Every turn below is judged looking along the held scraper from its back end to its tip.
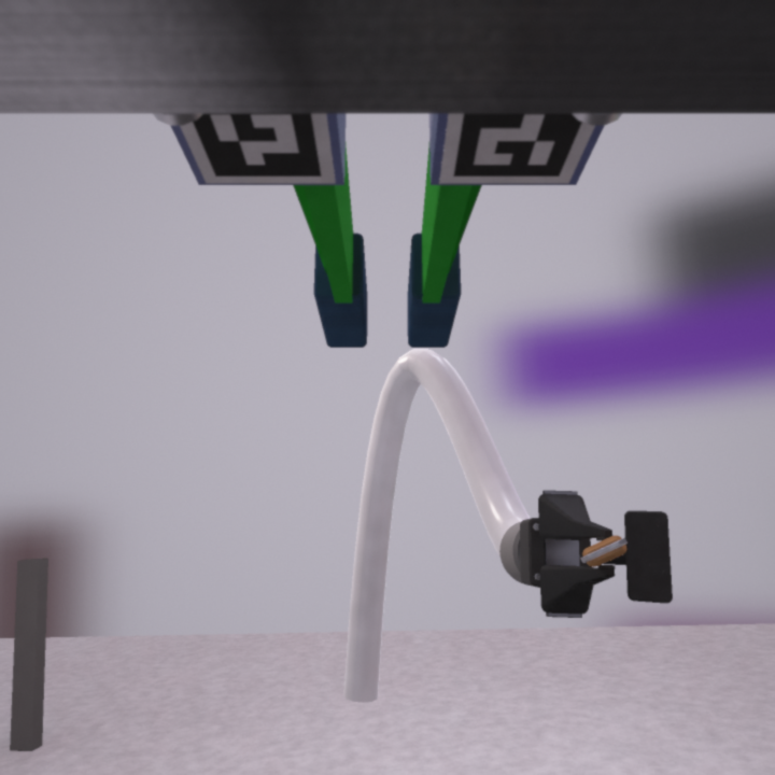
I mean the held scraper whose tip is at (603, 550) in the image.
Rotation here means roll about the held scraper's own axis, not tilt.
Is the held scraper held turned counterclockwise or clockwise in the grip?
clockwise

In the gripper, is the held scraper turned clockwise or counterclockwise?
clockwise
